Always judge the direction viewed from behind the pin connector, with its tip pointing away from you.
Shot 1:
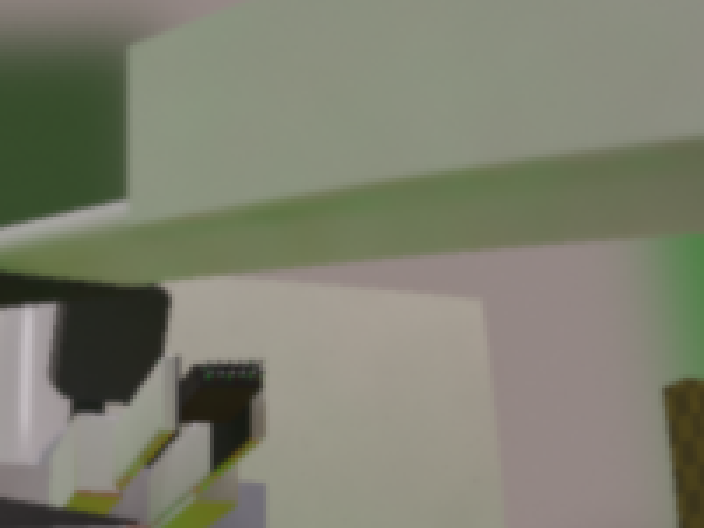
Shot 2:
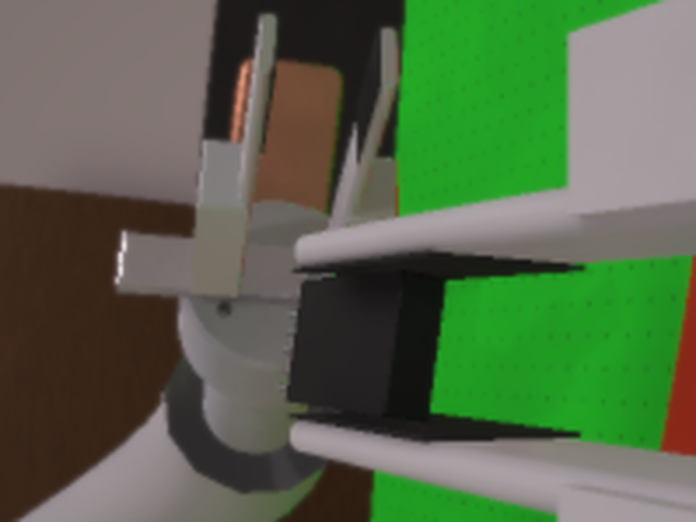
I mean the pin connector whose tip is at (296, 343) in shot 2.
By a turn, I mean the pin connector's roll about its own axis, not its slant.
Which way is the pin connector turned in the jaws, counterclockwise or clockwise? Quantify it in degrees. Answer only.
6.8 degrees clockwise
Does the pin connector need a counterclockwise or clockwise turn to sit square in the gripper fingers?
Counterclockwise
